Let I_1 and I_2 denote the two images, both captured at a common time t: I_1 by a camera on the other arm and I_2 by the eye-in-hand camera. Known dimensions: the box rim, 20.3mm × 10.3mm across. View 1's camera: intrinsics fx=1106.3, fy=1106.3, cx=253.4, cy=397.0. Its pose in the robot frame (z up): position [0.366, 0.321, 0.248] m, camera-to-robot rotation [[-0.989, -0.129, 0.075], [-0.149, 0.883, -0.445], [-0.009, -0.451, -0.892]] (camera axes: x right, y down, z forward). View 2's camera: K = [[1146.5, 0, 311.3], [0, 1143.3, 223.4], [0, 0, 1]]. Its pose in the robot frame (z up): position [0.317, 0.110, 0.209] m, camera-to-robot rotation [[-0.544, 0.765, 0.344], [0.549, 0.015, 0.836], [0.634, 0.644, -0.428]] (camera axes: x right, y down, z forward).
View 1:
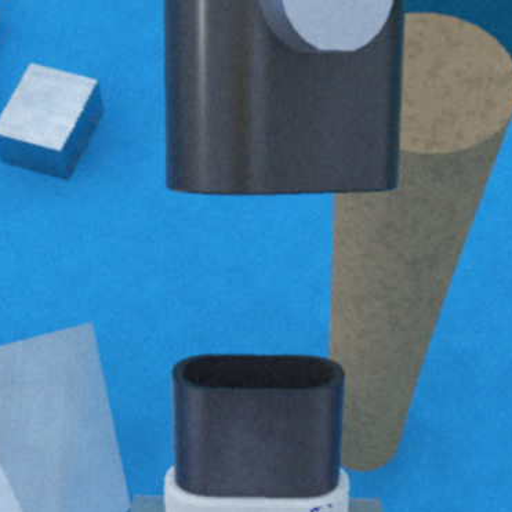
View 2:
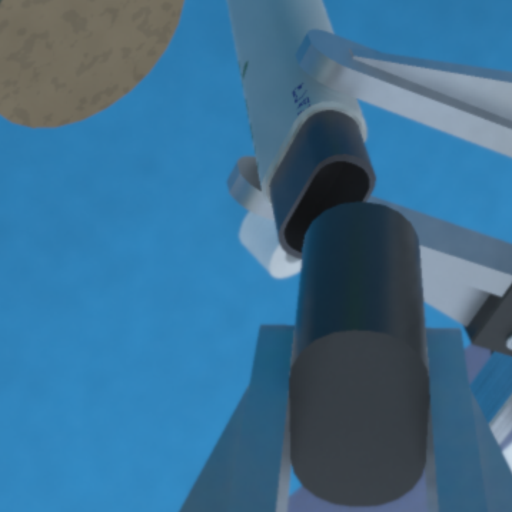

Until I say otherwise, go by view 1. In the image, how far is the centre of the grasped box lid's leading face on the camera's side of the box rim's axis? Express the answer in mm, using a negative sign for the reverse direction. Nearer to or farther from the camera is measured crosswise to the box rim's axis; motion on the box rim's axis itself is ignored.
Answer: 0.4
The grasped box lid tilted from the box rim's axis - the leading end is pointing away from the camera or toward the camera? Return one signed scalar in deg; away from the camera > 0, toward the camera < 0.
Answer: -11
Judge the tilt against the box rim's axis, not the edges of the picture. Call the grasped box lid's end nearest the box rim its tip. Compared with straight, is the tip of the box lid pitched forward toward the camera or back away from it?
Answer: The tip is pitched forward toward the camera.
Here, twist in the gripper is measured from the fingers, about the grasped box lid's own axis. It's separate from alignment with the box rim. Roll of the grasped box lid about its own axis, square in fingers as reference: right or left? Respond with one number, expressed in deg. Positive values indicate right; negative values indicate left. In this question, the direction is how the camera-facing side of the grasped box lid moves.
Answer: 0
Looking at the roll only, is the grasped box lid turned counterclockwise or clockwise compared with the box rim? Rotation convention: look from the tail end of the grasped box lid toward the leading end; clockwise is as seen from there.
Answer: counterclockwise
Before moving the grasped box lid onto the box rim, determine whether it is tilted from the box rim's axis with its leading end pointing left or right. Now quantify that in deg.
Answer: 0 degrees
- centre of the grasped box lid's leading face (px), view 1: (283, 189)
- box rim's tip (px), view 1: (258, 371)
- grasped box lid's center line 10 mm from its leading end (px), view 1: (285, 93)
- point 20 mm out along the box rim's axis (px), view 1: (260, 206)
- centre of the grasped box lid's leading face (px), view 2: (360, 283)
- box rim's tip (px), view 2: (326, 209)
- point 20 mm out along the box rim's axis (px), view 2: (347, 286)
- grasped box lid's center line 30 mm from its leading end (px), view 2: (358, 421)
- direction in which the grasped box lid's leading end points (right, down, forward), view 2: [0.05, -0.49, 0.87]
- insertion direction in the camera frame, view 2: [-0.13, -0.56, 0.82]
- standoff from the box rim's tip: 22.1 mm
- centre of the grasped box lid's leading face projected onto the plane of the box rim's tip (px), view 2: (336, 197)
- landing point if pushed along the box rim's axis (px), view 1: (279, 373)
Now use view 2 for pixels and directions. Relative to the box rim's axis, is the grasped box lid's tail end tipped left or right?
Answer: left
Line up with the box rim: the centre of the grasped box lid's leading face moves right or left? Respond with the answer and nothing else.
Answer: left
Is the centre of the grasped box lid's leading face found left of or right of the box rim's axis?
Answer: right
